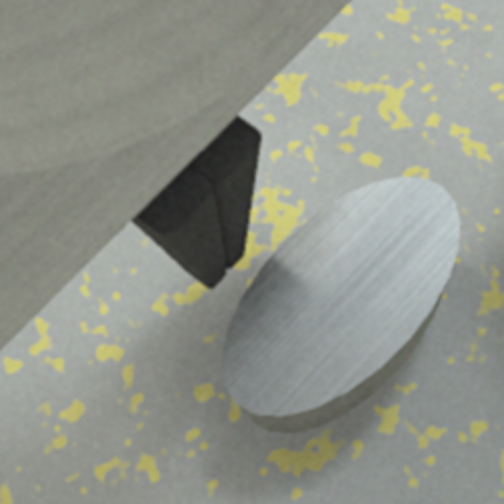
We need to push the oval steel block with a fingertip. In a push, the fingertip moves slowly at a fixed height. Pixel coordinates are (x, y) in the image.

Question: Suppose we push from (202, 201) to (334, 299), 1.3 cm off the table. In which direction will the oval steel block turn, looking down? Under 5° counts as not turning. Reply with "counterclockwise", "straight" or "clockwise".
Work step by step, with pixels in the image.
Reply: In the image, it goes mostly right.
The center of mass is at (346, 306).
The push's line passes through the center of mass.
Pushing right, through the center of mass, slides it with almost no turn.
Answer: straight
